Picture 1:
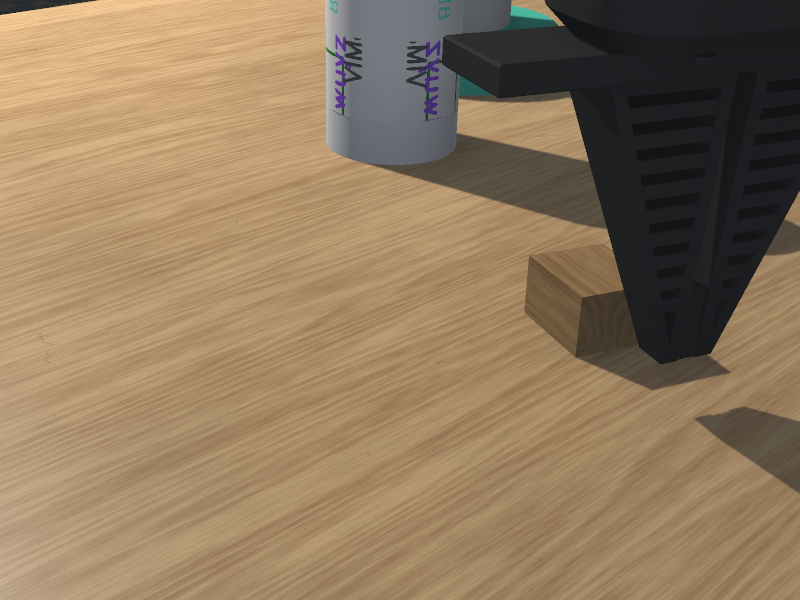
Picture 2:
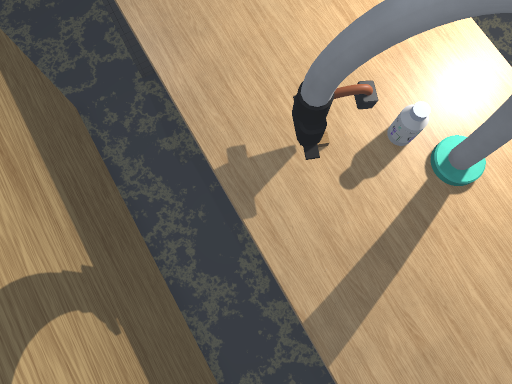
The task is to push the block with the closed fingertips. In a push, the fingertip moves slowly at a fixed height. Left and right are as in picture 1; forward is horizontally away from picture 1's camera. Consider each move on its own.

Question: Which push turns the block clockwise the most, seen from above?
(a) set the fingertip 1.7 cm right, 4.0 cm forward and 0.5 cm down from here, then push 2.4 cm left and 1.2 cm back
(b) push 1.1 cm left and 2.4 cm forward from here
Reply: (a)

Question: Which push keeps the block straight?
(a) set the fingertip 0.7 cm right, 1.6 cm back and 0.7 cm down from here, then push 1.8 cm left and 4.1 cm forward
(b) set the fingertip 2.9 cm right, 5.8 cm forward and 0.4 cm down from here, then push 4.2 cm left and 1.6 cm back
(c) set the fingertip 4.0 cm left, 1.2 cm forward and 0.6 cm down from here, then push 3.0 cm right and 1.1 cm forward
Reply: (a)
